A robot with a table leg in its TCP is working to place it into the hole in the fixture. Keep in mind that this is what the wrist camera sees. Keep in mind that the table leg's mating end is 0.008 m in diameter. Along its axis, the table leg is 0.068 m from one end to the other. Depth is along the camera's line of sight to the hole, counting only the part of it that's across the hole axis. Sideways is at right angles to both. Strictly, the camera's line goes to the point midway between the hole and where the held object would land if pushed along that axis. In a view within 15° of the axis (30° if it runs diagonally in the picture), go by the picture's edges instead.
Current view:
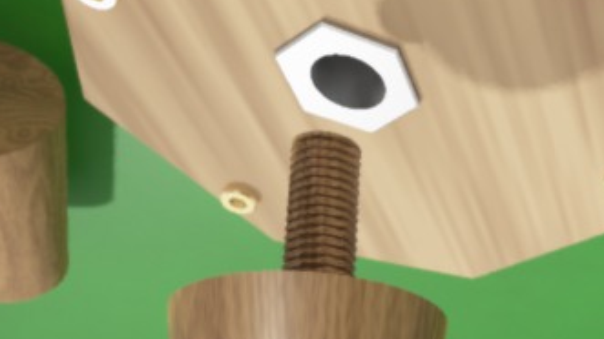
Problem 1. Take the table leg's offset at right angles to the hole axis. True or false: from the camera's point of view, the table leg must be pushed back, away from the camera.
True
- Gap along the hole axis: 14.2 mm
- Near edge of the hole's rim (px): (356, 57)
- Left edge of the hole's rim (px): (309, 68)
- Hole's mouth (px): (348, 82)
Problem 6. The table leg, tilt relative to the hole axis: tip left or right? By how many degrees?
Left, 10 degrees
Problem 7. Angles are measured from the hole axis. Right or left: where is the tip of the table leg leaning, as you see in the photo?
left
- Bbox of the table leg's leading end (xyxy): [292, 129, 361, 161]
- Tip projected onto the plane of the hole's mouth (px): (350, 72)
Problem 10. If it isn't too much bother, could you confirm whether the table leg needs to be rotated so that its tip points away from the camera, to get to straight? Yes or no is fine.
Yes
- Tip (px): (327, 145)
